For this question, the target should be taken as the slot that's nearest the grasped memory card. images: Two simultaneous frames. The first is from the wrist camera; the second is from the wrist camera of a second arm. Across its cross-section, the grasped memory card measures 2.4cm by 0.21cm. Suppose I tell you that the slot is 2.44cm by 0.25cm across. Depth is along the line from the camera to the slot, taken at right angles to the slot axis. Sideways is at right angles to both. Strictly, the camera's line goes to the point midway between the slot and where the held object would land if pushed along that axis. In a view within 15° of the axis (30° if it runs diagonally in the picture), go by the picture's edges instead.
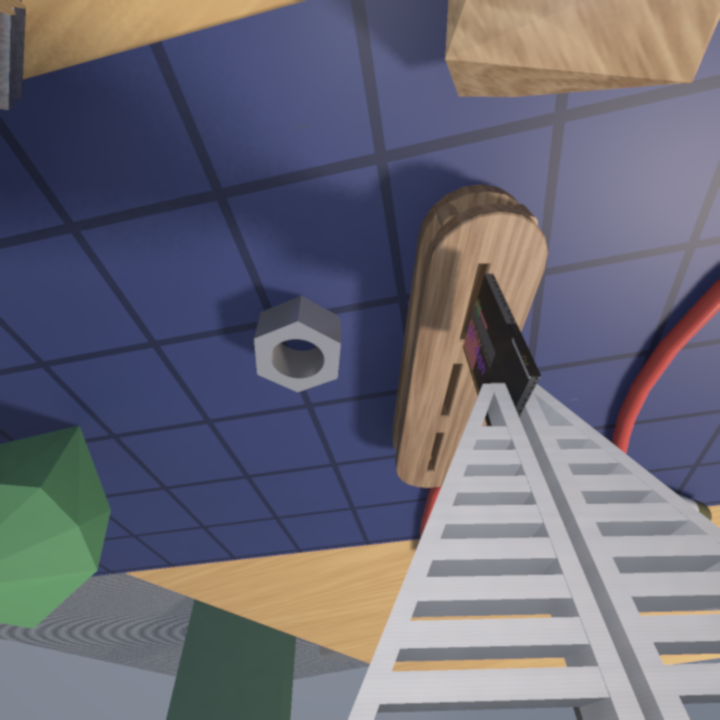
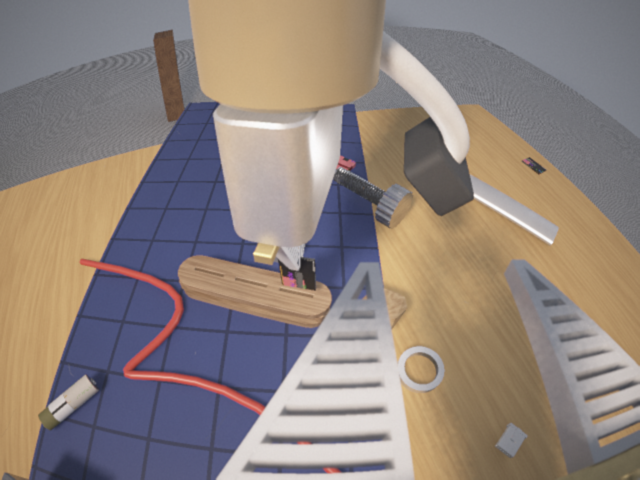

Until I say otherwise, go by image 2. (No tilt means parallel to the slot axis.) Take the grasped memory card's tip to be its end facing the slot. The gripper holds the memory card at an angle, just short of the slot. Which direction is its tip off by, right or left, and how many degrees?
Right, 3.8 degrees
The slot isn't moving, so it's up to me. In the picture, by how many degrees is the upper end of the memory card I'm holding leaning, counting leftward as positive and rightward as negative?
3.8°
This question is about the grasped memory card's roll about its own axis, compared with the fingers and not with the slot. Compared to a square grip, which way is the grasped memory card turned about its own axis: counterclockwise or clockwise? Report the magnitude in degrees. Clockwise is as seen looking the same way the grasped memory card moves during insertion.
0.0 deg
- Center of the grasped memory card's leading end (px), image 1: x=476, y=313
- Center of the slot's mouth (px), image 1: x=473, y=305
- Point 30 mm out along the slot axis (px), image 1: x=506, y=386
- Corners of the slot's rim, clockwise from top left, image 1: x=478, y=264, x=488, y=264, x=468, y=340, x=459, y=340
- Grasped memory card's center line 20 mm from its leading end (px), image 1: x=498, y=371
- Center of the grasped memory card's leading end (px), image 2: x=299, y=286
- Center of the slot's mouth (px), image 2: x=296, y=292
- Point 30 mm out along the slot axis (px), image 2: x=296, y=265
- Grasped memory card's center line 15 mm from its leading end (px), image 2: x=297, y=273
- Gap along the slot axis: 5.9 mm
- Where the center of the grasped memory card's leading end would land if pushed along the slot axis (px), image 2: x=299, y=291
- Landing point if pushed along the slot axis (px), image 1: x=471, y=299
